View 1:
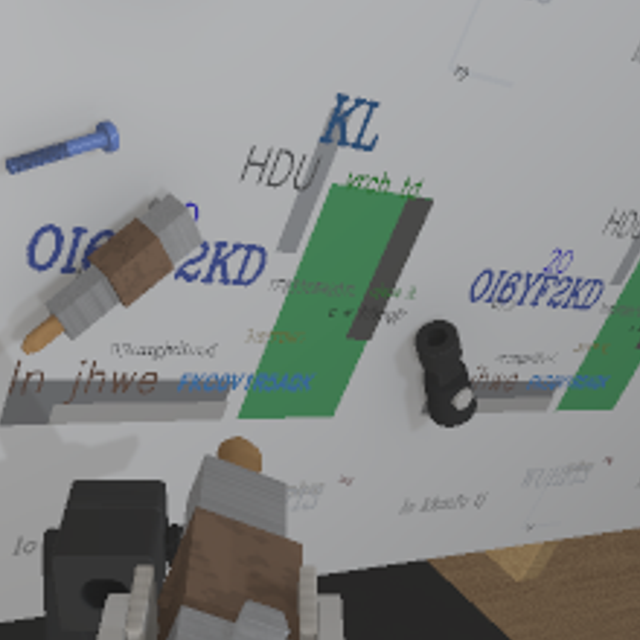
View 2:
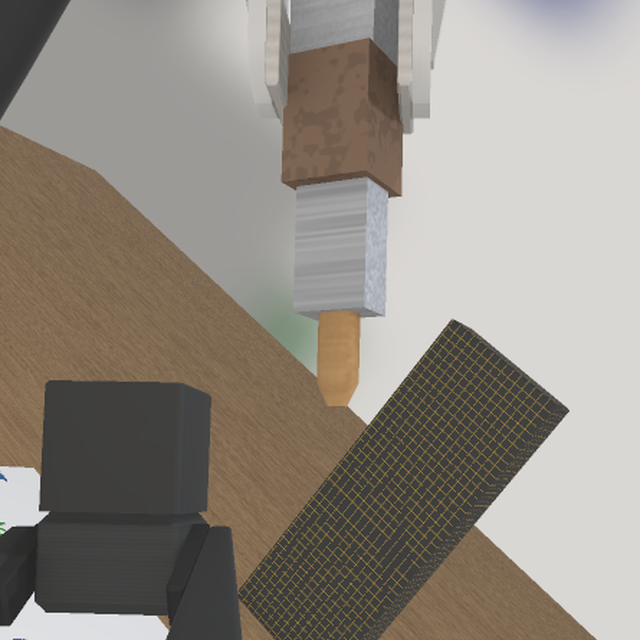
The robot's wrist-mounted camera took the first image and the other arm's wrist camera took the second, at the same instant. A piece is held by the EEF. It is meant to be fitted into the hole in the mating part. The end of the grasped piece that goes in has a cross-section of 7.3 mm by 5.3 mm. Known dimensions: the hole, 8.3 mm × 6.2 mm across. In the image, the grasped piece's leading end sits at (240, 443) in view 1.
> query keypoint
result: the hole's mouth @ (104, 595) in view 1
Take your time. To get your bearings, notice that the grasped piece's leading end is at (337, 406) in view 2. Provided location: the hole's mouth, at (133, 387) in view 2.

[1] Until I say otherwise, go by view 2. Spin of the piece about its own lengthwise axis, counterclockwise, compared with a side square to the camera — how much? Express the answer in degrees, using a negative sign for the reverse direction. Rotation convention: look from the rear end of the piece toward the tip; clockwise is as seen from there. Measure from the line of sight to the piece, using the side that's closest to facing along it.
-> -28

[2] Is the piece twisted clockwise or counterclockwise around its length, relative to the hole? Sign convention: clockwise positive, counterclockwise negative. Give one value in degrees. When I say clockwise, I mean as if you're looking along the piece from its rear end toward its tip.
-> 22

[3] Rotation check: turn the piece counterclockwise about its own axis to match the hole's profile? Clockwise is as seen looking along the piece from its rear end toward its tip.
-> Yes

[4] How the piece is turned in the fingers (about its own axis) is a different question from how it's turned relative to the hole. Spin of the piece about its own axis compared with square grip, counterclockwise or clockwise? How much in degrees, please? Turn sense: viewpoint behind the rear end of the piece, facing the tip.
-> 22° clockwise

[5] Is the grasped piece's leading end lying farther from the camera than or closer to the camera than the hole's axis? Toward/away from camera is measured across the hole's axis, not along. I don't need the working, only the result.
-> Farther

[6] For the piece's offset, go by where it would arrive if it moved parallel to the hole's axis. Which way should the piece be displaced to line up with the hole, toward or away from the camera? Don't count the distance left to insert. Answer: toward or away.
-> toward
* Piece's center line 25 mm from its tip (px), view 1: (234, 520)
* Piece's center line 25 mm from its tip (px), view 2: (340, 260)
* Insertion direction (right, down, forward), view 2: [-0.02, 1.00, -0.08]
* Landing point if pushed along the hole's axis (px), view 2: (337, 409)
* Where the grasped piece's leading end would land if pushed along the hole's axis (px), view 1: (240, 442)

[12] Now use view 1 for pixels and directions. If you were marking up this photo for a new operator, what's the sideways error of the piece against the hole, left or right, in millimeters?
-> Right, 19.0 mm

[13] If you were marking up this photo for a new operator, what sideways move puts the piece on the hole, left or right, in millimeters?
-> Left, 19.0 mm
